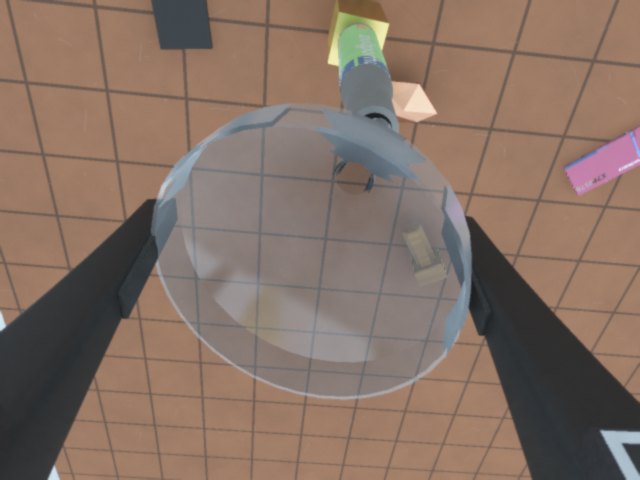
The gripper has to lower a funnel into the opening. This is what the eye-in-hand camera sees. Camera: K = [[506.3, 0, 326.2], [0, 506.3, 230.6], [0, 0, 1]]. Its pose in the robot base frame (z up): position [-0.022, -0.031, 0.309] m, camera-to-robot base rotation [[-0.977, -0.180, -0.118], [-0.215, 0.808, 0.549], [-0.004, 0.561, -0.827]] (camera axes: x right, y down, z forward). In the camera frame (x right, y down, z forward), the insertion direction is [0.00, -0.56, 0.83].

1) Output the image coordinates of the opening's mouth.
[373, 130]
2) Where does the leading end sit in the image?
[378, 130]
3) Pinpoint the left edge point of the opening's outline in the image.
[355, 134]
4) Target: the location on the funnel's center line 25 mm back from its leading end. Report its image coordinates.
[362, 160]
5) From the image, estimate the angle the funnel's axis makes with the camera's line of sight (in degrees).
21°
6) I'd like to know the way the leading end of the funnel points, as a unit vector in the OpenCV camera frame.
[0.26, -0.49, 0.83]
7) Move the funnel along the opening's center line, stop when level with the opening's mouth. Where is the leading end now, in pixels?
[377, 127]
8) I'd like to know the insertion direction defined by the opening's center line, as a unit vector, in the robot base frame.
[0.00, 0.00, -1.00]
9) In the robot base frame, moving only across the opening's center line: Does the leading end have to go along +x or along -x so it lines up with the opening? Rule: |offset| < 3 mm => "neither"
neither
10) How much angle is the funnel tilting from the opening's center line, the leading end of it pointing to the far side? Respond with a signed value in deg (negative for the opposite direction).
7
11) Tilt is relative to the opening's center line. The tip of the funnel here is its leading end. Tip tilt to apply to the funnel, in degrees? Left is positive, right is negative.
+13°
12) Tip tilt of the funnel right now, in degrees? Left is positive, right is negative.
-13°
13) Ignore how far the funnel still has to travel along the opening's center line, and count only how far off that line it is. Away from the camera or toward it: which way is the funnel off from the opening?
toward
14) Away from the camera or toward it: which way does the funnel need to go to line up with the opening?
away
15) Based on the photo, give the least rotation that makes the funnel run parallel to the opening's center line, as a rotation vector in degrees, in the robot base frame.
[0, -15, 0]
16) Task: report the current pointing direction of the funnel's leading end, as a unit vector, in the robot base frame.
[-0.26, 0.00, -0.97]
